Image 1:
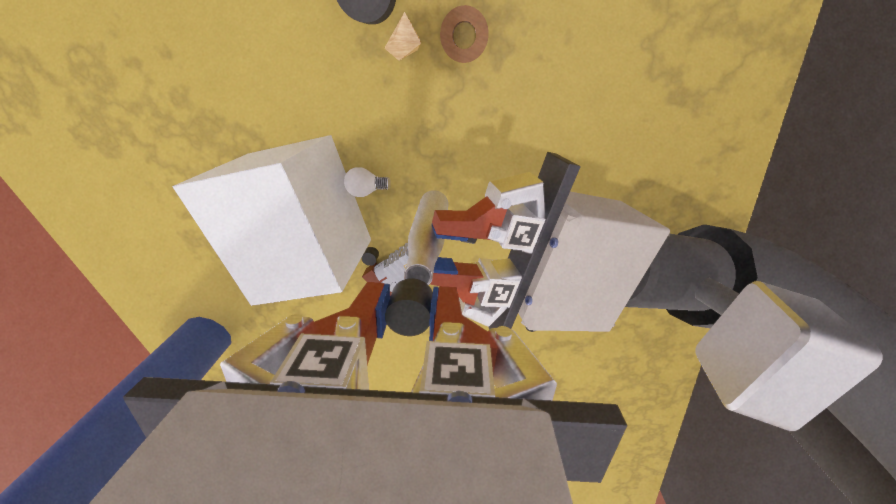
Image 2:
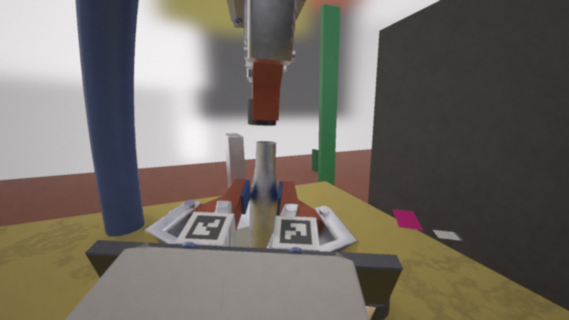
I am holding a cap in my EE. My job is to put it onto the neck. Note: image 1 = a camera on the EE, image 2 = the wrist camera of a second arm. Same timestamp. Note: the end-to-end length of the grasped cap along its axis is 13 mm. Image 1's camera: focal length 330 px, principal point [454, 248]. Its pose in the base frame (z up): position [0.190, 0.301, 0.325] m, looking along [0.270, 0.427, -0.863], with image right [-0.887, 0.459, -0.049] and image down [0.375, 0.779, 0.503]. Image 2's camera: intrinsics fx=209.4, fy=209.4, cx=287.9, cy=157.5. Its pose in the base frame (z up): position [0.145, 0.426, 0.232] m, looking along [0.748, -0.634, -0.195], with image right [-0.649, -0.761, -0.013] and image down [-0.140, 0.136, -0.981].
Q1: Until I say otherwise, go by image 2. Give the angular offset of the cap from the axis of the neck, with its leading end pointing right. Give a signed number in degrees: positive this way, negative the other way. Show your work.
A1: Leading end at [262, 124]
10 mm back along its center line: [262, 106]
If it were straight, that would be at [262, 106]
The difference has a component of 0.0 px right
At about 1.85 px/mm, that's 0.0 / 1.85 = 0.0 mm
Its tail end leans asin(0.0 / 10) = 0° that way
Answer: 0

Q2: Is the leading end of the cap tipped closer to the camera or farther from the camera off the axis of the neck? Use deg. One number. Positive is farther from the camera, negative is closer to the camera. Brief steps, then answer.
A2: If it were straight, the cap would be seen about 87° from end-on
It's seen about 87° from end-on
Its tail end leans 87 - 87 = 0°
Answer: 0
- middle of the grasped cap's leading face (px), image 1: [412, 295]
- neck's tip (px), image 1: [418, 276]
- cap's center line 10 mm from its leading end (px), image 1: [409, 312]
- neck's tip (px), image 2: [266, 142]
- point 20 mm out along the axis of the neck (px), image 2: [267, 105]
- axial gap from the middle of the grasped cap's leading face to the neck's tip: 9.5 mm
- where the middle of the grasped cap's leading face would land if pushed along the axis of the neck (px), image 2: [261, 141]
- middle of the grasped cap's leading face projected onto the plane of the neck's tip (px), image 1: [416, 281]

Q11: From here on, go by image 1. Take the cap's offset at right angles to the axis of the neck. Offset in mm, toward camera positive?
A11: -2.5 mm
